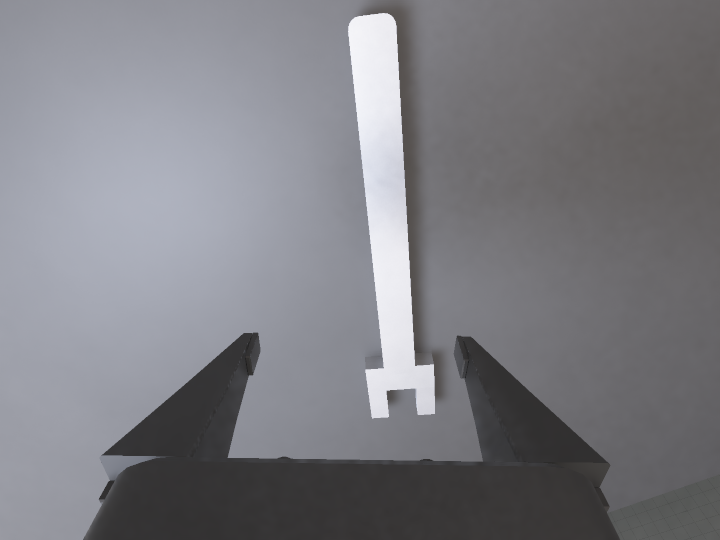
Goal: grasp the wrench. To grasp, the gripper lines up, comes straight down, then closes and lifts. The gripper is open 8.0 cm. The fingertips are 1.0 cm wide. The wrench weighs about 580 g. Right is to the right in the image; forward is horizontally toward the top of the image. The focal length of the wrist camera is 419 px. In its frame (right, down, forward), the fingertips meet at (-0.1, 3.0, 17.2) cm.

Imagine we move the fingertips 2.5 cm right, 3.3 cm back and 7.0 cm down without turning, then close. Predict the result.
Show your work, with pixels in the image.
Open fingertips: (333, 308) and (468, 310)
Their height above the table: 1.9 cm
Way in: clear.
Between the pads: nothing. They close 0.7 cm short of it.
Answer: The fingers miss it, and close on air.

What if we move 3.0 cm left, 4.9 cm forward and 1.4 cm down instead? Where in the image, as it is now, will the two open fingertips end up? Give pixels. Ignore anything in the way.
(172, 217) and (383, 221)

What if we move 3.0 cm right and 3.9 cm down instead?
(337, 289) and (500, 292)

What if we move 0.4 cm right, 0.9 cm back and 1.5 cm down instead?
(278, 335) and (455, 338)

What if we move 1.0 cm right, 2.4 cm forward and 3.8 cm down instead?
(292, 247) and (466, 249)

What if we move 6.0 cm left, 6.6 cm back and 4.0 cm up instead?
(111, 531) and (308, 533)

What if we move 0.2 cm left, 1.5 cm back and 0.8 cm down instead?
(262, 356) and (443, 359)

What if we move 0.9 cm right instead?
(281, 341) and (476, 344)
